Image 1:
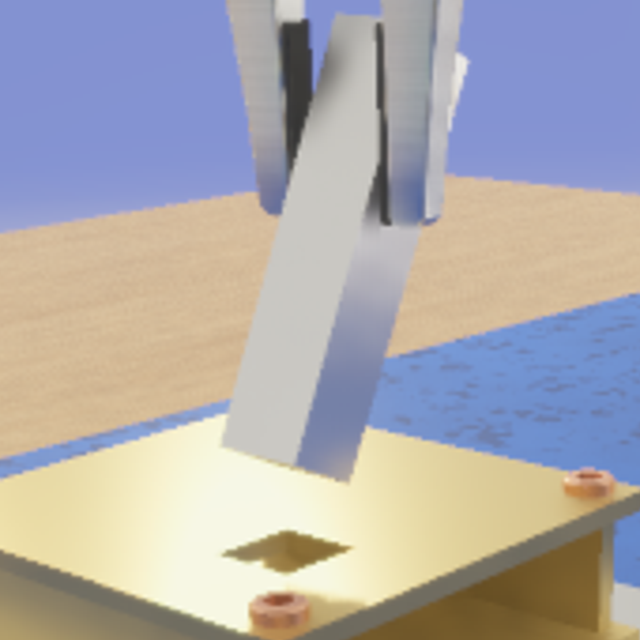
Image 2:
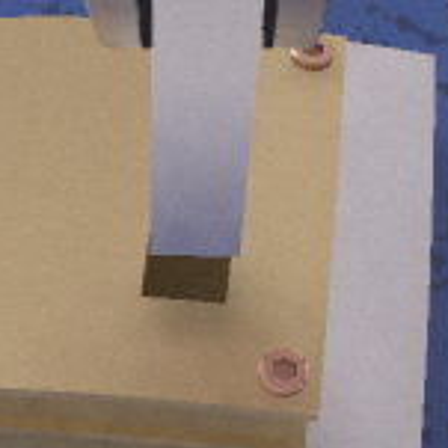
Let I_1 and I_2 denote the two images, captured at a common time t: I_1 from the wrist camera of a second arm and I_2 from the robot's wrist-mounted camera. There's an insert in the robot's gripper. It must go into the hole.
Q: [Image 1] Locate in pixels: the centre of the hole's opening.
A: (286, 551)
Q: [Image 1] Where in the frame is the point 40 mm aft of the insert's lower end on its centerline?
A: (375, 136)
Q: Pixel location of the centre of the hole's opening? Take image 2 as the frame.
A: (187, 262)
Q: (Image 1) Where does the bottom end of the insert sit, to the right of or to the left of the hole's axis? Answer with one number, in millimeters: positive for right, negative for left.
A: 0
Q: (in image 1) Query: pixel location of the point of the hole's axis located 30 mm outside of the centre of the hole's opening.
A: (273, 306)
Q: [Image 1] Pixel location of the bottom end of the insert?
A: (284, 465)
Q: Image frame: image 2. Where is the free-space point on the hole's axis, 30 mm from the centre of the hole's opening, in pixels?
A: (182, 151)
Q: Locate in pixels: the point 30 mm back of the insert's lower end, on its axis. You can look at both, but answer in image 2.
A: (205, 31)
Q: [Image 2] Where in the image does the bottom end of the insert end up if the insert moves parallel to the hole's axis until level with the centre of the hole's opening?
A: (195, 267)
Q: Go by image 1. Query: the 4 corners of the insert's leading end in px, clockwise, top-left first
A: (218, 446), (294, 465), (349, 484), (276, 465)
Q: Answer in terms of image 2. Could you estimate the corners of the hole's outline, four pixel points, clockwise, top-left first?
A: (150, 223), (234, 230), (225, 304), (139, 296)
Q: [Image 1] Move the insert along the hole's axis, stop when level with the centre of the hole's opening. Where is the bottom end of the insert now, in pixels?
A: (289, 554)
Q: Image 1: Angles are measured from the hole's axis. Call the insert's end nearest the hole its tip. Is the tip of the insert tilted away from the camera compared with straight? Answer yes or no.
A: no
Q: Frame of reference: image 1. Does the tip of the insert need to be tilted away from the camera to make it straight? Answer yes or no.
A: yes
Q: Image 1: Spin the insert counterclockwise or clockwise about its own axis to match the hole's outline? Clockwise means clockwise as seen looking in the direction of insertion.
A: Clockwise
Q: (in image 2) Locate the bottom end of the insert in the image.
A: (194, 230)
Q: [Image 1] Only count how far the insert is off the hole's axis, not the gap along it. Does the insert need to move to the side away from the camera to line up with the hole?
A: Yes
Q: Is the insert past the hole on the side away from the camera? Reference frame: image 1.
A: No
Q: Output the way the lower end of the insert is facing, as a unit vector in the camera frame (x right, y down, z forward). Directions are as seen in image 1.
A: [-0.27, 0.96, 0.11]
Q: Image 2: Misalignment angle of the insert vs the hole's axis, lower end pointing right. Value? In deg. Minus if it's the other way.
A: -4
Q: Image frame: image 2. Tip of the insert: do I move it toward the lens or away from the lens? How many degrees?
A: Away from the lens, 26°
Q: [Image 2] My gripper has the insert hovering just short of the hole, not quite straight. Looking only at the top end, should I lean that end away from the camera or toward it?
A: Toward the camera.
